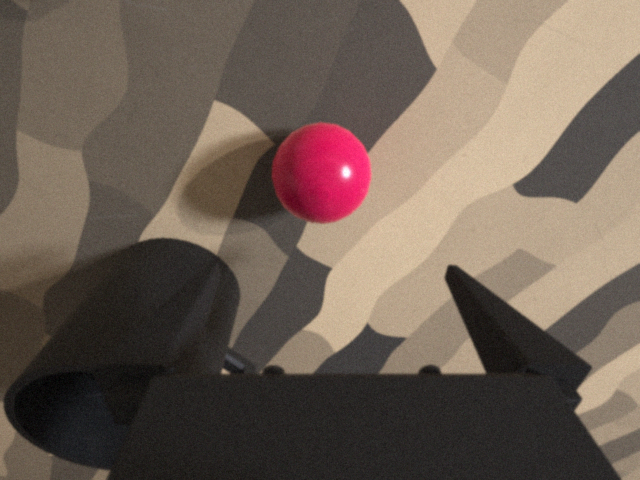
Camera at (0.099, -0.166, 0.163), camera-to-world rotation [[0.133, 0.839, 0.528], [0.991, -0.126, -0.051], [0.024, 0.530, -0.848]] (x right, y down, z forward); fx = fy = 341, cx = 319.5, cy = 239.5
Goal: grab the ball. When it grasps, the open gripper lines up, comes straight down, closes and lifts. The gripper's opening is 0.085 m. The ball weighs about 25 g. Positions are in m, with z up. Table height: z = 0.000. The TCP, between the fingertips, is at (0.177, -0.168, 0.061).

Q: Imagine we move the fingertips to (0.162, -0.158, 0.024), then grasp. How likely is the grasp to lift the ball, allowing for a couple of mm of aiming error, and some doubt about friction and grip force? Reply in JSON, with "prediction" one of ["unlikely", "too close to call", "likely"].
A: {"prediction": "likely"}

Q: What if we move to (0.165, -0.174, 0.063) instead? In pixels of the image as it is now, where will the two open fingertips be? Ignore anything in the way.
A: (193, 246) and (434, 249)

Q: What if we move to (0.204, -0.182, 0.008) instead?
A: (231, 252) and (386, 254)
